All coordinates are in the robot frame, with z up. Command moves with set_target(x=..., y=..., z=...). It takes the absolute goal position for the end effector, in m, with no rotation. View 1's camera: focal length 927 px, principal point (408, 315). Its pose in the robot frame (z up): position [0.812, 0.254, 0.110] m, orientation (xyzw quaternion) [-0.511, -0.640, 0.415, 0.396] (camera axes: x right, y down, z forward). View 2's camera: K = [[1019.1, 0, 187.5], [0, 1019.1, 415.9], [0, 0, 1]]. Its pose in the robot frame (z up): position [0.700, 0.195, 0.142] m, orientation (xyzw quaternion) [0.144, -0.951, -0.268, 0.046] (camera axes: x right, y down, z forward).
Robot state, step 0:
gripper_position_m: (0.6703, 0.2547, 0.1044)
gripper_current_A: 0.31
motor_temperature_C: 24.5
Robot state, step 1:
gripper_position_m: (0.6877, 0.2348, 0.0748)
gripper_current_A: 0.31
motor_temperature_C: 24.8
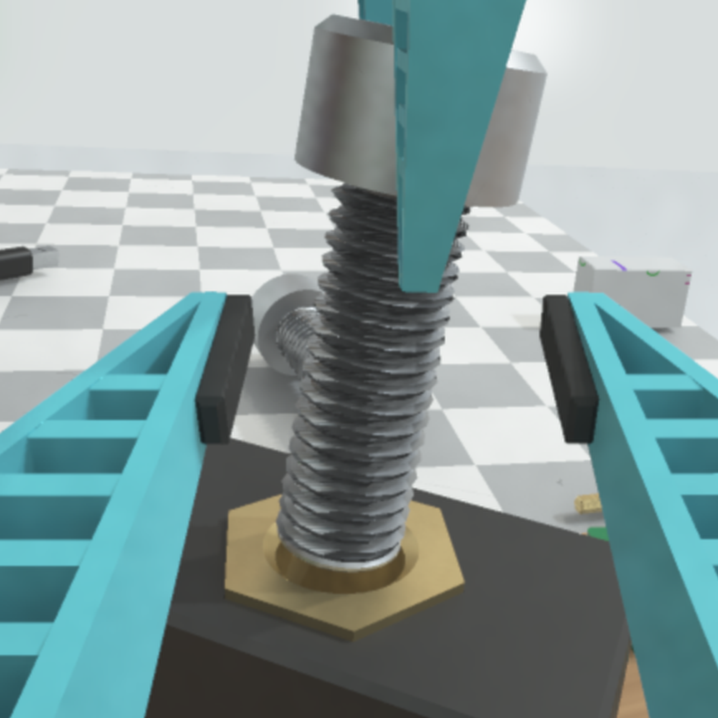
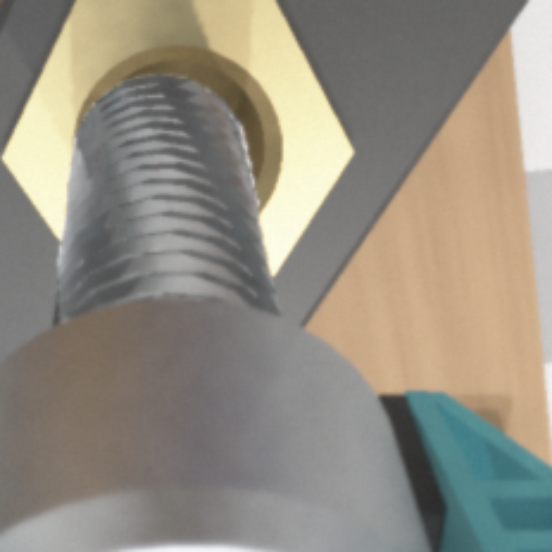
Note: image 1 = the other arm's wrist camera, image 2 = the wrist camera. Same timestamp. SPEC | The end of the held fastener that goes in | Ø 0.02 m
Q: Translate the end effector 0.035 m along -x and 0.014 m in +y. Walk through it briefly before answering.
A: Now at (0.6877, 0.2348, 0.0748)
Move by (-0.0350, 0.0140, 0.0000)
x: 0.6877 - 0.0350 = 0.6527
y: 0.2348 + 0.0140 = 0.2488
z: 0.0748 + 0.0000 = 0.0748
So: set_target(x=0.6527, y=0.2488, z=0.0748)
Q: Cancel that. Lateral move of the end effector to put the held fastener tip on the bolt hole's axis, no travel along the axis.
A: set_target(x=0.6855, y=0.2349, z=0.0748)
